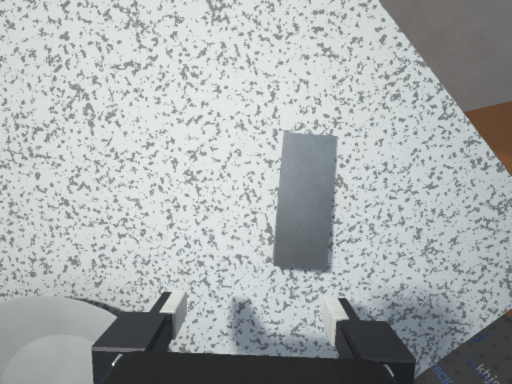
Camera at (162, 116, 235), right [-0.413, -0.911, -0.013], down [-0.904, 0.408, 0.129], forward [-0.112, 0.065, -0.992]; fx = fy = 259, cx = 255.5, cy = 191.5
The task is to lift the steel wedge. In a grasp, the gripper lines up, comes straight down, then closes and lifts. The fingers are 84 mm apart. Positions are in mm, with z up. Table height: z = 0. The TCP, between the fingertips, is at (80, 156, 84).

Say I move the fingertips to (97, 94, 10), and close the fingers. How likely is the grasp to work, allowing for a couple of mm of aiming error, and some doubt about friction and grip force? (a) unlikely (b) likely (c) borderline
c

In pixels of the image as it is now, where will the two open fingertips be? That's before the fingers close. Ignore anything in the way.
(264, 214) and (359, 217)
